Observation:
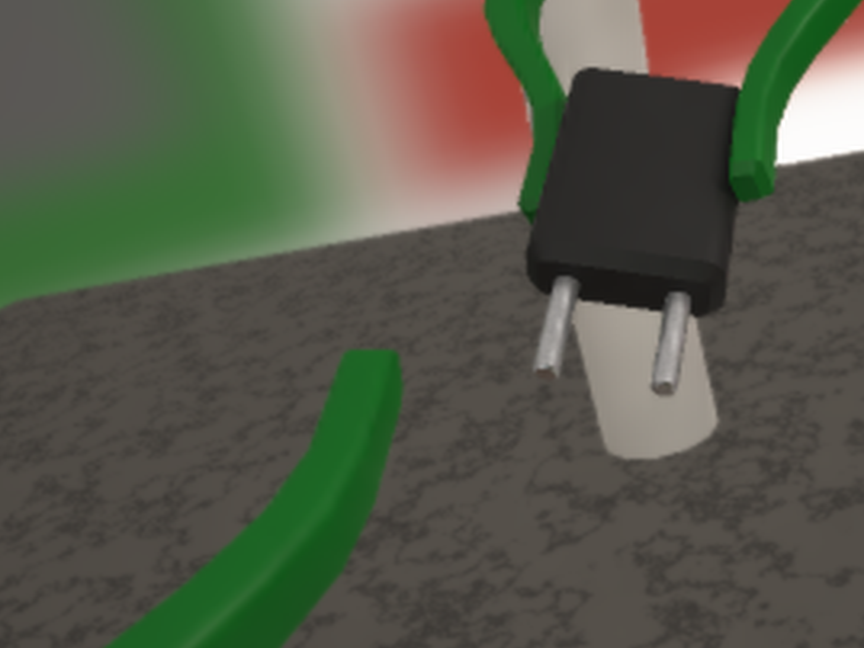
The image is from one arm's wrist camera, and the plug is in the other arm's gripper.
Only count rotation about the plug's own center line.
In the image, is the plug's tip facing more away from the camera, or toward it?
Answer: toward

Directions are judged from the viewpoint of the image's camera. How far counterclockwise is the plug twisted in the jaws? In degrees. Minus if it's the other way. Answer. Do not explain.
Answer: -23

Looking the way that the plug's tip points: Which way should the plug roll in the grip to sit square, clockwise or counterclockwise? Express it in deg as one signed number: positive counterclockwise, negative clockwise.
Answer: -23

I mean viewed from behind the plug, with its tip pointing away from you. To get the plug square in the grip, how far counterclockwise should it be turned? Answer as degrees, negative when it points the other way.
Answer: -23
